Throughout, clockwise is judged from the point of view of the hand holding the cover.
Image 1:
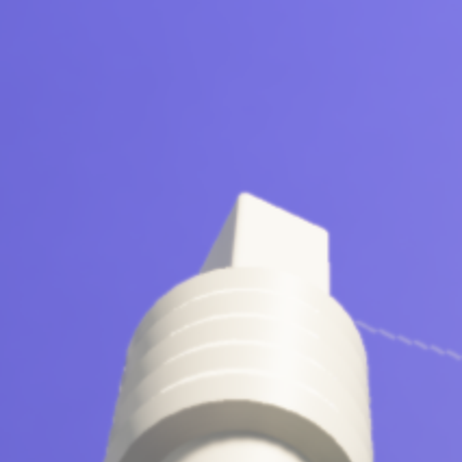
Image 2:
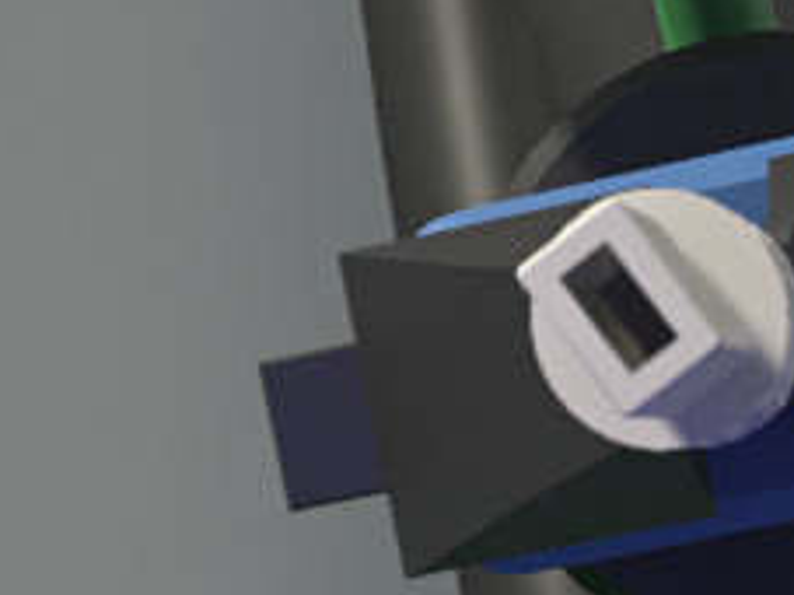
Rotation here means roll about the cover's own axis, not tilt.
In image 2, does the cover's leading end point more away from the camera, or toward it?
toward

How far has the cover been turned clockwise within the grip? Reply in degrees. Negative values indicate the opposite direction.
25.6
